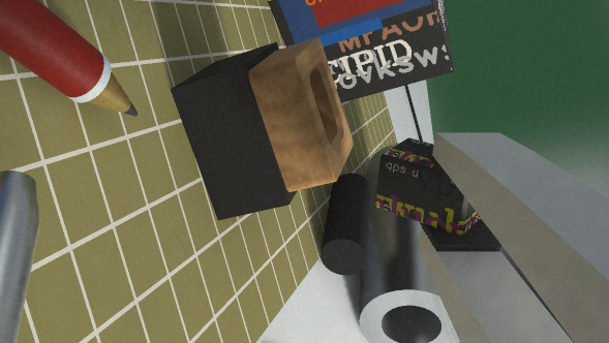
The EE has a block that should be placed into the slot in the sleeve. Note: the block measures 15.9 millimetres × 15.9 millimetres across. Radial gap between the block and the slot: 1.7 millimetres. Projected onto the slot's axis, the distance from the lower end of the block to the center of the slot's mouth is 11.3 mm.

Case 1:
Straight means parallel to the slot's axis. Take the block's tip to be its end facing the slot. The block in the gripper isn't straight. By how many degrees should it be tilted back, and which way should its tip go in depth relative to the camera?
17°, tip toward the camera
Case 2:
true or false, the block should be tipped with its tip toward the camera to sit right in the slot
true
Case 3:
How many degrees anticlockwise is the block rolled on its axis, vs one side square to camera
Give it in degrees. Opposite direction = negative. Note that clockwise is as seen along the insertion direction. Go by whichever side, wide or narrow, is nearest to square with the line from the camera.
26
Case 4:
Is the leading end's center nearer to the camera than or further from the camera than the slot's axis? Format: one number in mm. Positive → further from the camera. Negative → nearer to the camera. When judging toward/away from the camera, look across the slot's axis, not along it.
1
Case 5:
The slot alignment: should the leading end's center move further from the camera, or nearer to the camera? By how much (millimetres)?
nearer, 1 mm
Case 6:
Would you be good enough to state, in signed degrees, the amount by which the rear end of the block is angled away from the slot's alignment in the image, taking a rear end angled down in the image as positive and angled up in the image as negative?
+27°
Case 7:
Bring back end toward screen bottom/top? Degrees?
Toward screen top, 27°
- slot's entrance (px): [327, 105]
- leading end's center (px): [390, 171]
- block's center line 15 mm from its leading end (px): [446, 188]
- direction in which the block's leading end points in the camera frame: [-0.75, -0.27, 0.61]
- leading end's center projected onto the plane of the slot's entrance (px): [348, 181]
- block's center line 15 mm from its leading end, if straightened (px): [450, 158]
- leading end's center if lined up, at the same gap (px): [369, 93]
